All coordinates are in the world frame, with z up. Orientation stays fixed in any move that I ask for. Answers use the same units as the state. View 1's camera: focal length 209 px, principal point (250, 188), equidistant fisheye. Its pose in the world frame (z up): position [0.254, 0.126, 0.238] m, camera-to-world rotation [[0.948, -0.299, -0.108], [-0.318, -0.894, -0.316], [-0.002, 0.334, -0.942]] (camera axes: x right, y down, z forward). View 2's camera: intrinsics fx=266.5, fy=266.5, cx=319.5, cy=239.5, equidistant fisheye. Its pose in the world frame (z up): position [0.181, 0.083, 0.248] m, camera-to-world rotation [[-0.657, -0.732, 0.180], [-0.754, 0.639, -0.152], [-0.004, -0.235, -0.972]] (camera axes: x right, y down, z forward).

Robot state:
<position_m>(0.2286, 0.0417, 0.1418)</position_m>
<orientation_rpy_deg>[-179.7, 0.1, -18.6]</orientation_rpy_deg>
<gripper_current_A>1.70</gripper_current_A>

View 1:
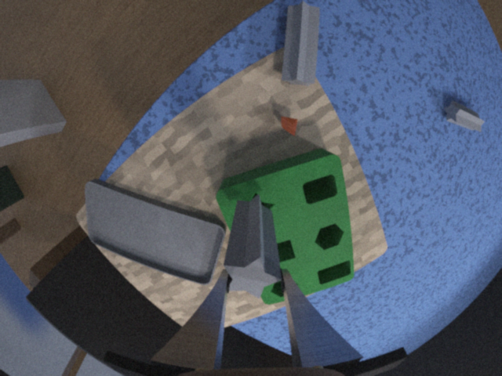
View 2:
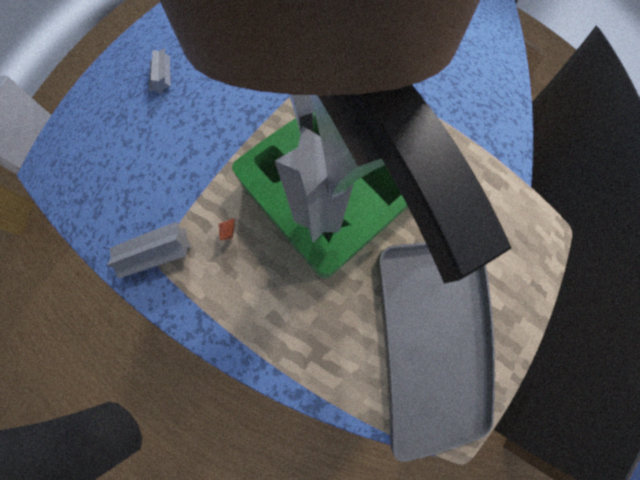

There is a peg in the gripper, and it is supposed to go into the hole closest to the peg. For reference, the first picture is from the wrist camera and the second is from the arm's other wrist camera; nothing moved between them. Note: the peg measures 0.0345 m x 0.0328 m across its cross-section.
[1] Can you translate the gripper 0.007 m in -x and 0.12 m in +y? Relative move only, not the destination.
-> (-0.0070, 0.1200, 0.0000)
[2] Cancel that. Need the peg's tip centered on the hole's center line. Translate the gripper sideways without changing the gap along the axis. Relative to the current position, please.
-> (0.0005, -0.0087, 0.0000)
